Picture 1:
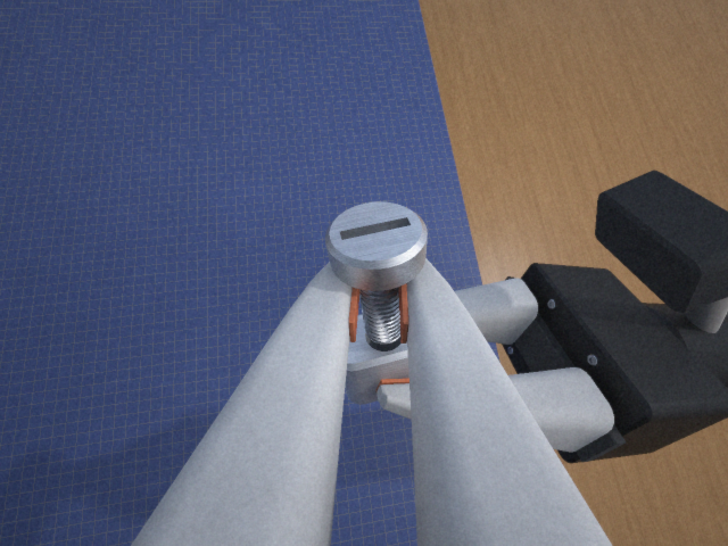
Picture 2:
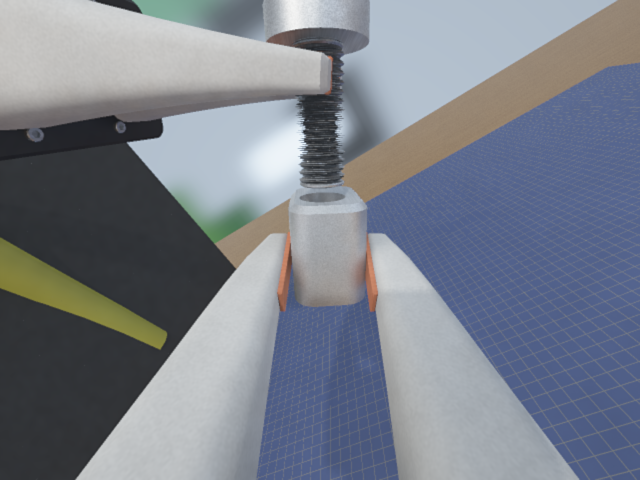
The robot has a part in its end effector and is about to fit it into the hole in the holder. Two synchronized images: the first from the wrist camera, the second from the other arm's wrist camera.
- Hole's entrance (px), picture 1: (384, 334)
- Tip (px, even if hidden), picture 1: (384, 328)
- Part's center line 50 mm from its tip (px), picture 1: (375, 233)
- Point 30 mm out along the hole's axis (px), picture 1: (380, 287)
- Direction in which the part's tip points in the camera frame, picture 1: [0.08, 0.70, 0.71]
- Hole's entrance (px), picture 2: (322, 196)
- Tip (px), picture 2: (322, 184)
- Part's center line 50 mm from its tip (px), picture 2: (316, 10)
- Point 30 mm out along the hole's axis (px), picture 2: (319, 103)
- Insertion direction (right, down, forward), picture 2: [0.02, 0.94, 0.34]
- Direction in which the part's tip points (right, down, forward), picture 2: [0.02, 0.94, 0.34]
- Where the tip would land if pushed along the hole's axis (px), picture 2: (322, 196)
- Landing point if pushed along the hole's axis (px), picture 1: (384, 334)
